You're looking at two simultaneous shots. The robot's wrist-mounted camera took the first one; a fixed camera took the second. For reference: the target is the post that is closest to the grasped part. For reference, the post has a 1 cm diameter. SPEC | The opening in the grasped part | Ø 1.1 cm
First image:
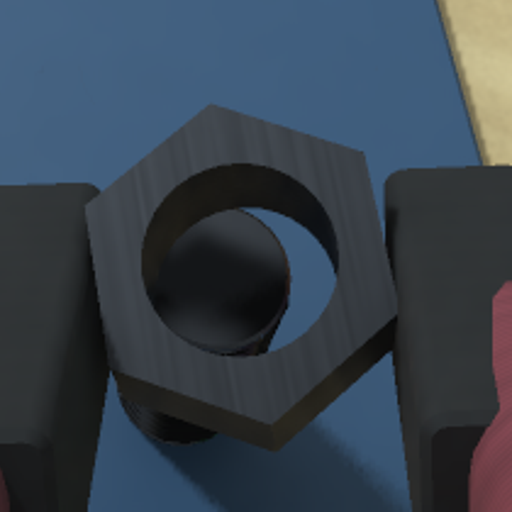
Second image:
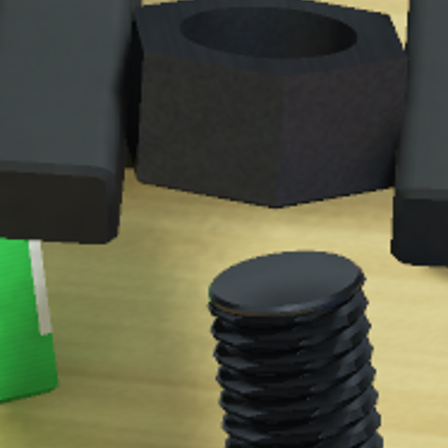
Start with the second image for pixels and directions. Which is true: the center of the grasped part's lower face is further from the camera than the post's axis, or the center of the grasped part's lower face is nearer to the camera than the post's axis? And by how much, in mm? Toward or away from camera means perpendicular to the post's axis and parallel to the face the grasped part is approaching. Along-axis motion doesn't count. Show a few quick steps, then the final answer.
The second image: lower end at [260, 162], post at [285, 278]
The first image: lower end at [246, 297], post at [216, 274]
Let g be the gap along the axis, d the offset away from the second image's camera, and s the offset to the right in the second image
s ≈ -0.7 mm
In the second image it looks 7.3 mm out along the axis: 0.93 g + 0.37 d = 7.3
In the first image it looks -0.7 mm out along the axis: 0.33 g - 0.86 d - 0.39 s = -0.7
Solving: g = 6.4 mm, d = 3.6 mm
Answer: 3.6 mm further
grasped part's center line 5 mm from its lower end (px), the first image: [242, 274]
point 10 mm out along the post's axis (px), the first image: [234, 220]
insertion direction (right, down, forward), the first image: [-0.12, 0.48, 0.87]
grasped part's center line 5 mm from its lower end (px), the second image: [265, 86]
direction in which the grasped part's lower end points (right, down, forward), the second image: [-0.10, 0.96, 0.26]
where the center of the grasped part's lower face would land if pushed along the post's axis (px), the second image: [271, 258]
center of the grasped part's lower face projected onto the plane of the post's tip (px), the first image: [233, 328]
